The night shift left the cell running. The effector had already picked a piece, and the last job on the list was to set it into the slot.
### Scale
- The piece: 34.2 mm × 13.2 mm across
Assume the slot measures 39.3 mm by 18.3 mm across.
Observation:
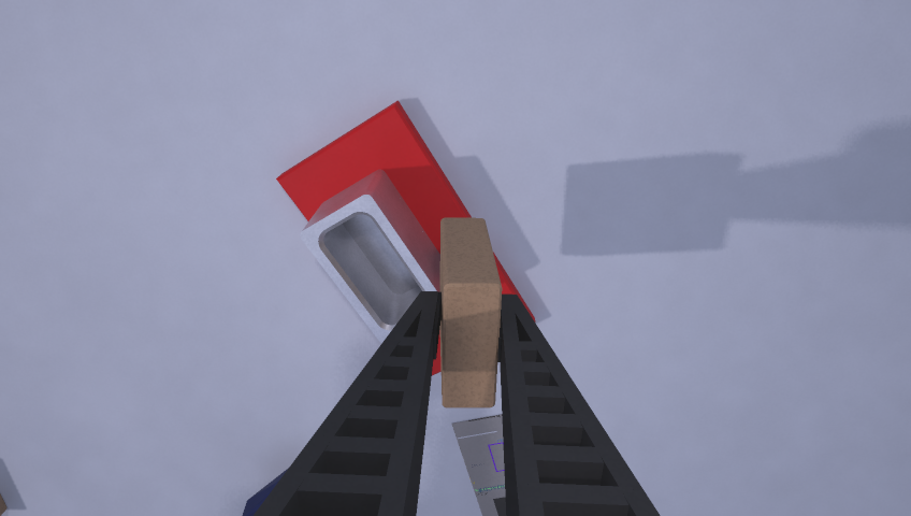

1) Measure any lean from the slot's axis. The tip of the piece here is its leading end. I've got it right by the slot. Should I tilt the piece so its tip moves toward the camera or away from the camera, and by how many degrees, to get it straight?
Tip toward the camera, 2°
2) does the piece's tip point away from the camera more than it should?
yes
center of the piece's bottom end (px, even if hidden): (461, 270)
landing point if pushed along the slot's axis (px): (462, 257)
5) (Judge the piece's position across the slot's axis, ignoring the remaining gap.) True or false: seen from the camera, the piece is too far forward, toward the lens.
True
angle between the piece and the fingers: 5 degrees
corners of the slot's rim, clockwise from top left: (317, 238), (364, 211), (432, 307), (386, 330)
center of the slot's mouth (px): (376, 274)
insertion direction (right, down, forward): [0.04, -0.42, 0.91]
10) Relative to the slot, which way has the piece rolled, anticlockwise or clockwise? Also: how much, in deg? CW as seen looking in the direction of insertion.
32 degrees clockwise
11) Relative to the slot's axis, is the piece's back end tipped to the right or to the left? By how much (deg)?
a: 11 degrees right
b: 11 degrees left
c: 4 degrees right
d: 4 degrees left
c
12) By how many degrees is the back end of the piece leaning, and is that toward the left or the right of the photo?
4°, toward the right.
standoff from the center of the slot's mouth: 8.9 mm
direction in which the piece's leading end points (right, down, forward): [-0.04, -0.40, 0.91]
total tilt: 5 degrees
